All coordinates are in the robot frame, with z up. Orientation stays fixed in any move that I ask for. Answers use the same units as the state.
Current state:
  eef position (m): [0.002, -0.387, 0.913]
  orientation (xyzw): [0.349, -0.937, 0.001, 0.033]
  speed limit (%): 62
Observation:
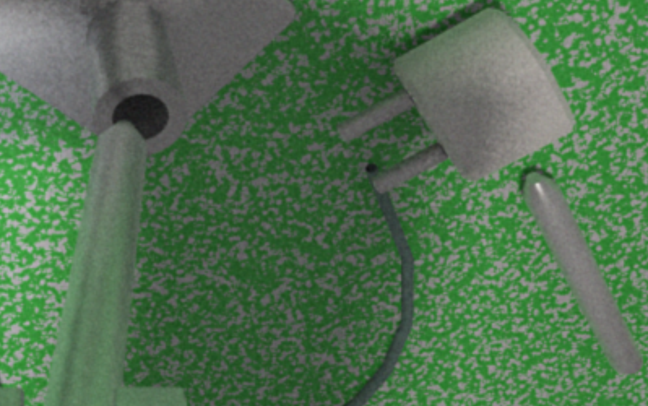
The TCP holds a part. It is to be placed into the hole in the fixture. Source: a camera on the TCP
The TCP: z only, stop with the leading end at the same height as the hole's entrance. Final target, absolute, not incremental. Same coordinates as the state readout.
[0.002, -0.387, 0.907]
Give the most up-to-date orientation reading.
[0.349, -0.937, 0.001, 0.033]
